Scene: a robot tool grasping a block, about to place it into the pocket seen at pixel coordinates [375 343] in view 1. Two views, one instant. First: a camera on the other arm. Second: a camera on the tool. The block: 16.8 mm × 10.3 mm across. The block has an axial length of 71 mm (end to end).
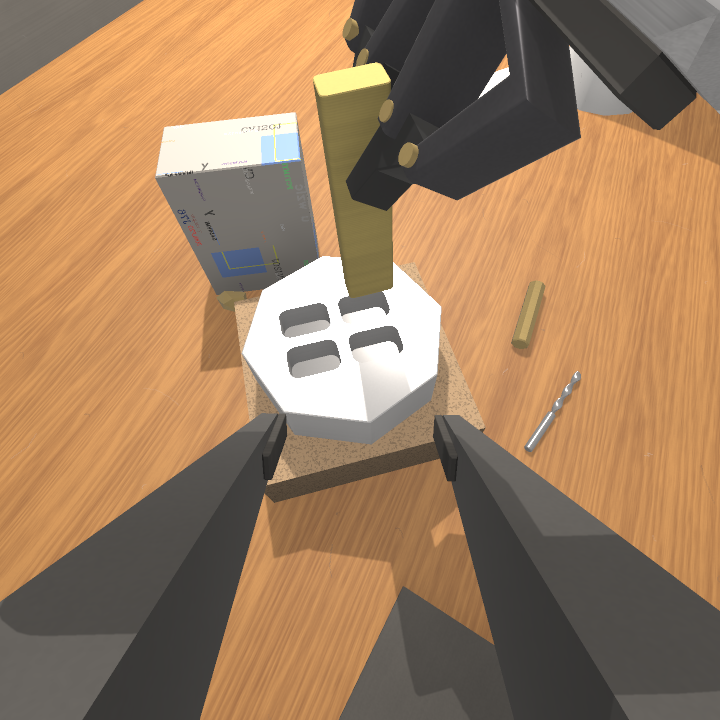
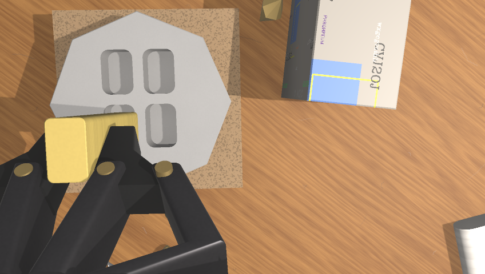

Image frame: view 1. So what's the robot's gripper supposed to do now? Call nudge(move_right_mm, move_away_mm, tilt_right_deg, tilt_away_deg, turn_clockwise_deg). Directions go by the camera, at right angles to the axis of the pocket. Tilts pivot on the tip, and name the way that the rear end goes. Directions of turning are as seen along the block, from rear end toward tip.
nudge(2.2, -9.2, 2, -1, 0)

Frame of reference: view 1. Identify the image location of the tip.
(368, 283)

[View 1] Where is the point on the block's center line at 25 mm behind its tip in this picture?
(364, 231)

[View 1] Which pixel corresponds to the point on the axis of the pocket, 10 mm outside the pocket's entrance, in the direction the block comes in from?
(375, 330)

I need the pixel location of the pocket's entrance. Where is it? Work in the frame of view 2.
(120, 126)

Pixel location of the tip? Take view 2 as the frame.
(126, 131)

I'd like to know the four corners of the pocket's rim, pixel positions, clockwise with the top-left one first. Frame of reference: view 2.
(103, 105), (134, 104), (136, 148), (105, 148)

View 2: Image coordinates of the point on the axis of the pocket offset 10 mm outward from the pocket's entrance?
(114, 128)

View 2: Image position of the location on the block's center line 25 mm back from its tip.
(111, 136)

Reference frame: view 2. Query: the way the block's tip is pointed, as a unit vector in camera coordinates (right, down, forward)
[-0.07, -0.08, 0.99]

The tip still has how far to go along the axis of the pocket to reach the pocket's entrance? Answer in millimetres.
27.2 mm

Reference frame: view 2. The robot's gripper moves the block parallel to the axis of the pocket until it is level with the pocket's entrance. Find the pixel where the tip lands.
(139, 126)

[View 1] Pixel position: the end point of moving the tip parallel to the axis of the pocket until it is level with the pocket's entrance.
(370, 325)
